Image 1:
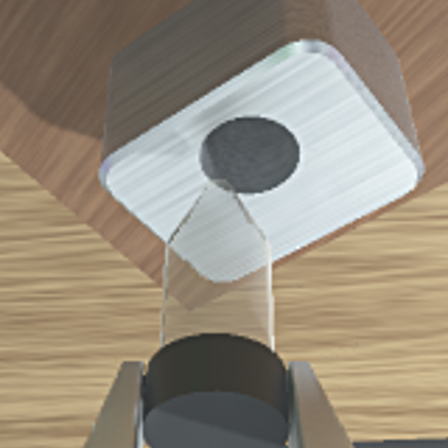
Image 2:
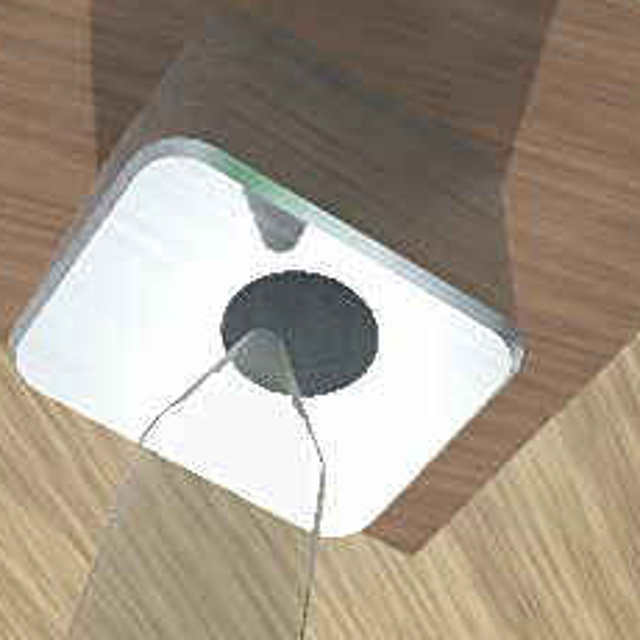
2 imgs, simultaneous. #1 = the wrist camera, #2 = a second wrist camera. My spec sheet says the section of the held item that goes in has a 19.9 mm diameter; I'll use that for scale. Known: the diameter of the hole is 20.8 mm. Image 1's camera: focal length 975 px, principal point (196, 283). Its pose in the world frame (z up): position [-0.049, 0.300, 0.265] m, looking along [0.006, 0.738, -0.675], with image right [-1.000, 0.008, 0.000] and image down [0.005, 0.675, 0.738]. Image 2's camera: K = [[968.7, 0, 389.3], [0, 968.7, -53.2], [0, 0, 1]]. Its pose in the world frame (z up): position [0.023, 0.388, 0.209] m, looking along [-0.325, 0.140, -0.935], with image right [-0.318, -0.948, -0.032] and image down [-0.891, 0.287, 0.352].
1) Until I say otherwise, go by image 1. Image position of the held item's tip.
(218, 187)
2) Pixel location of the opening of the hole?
(249, 156)
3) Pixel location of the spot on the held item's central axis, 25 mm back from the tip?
(217, 281)
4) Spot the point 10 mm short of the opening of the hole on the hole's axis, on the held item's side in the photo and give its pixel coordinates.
(251, 189)
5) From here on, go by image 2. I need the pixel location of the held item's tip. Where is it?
(263, 346)
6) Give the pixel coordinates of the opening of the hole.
(299, 335)
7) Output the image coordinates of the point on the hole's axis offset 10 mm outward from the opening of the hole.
(289, 396)
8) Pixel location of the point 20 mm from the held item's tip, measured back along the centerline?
(226, 490)
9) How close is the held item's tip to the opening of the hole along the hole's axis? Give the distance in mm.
8.0 mm
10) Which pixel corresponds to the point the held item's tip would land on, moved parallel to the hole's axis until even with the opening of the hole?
(272, 299)
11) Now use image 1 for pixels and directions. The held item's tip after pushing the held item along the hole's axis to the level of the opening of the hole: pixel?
(218, 161)
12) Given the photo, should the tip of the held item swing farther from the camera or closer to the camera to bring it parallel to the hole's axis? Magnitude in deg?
1° farther
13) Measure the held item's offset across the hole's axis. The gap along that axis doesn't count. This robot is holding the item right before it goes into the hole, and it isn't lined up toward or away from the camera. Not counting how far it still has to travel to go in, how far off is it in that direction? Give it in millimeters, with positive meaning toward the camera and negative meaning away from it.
-1.0 mm
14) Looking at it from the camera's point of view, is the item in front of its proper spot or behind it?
behind
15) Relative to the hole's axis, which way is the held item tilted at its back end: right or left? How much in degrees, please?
1° left
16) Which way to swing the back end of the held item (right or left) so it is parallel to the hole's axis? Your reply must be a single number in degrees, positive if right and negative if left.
+1
